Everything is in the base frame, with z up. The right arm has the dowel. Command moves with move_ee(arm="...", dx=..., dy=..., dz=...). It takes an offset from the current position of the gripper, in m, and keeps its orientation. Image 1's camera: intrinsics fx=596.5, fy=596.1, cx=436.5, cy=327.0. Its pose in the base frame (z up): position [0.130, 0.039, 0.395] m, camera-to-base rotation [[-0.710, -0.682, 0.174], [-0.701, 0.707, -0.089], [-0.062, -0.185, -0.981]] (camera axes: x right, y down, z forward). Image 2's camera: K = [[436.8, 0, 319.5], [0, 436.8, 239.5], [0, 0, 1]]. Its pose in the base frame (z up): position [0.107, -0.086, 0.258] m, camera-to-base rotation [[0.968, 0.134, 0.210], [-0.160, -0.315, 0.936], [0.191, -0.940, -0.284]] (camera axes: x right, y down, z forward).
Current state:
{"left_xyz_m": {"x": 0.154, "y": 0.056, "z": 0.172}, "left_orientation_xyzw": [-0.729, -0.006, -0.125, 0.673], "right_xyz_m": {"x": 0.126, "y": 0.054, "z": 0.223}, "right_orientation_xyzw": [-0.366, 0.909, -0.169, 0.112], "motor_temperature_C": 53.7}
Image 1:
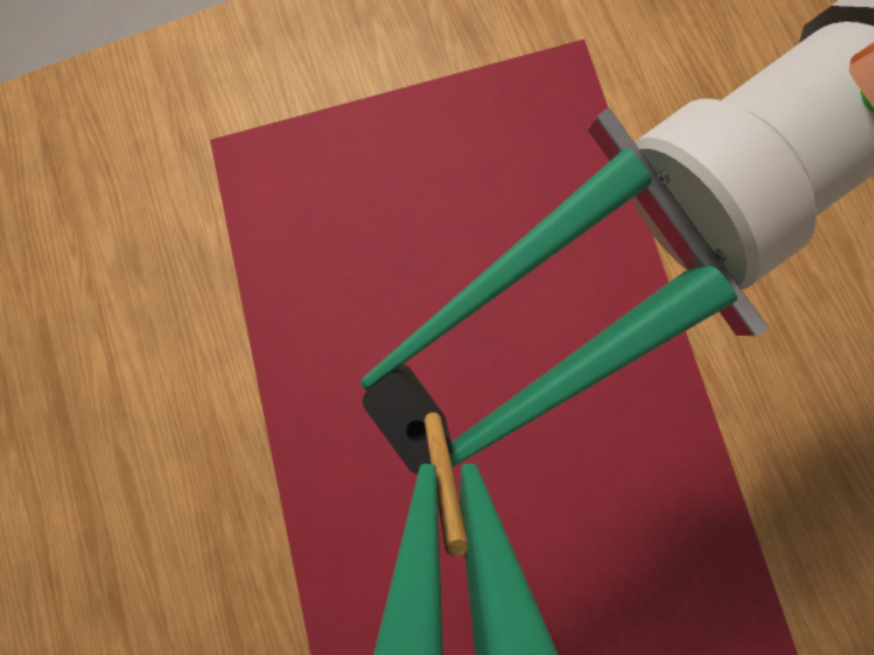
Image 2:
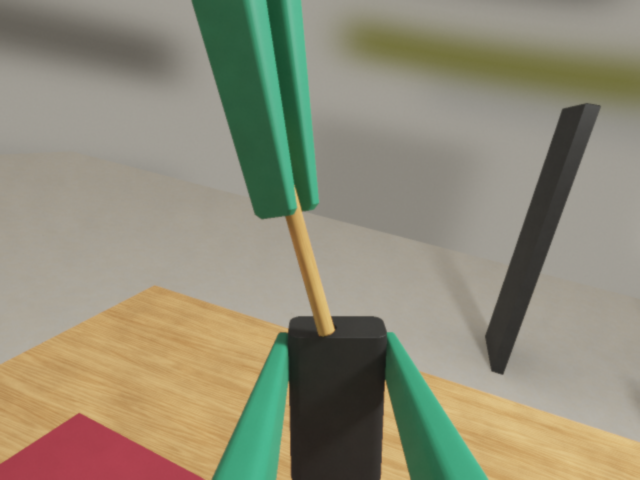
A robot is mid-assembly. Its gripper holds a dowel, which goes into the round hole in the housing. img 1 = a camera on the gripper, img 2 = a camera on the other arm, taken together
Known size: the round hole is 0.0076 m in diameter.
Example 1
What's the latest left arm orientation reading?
[-0.729, -0.006, -0.125, 0.673]
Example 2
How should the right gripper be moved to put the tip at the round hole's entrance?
move_ee(arm="right", dx=0.001, dy=0.007, dz=-0.001)
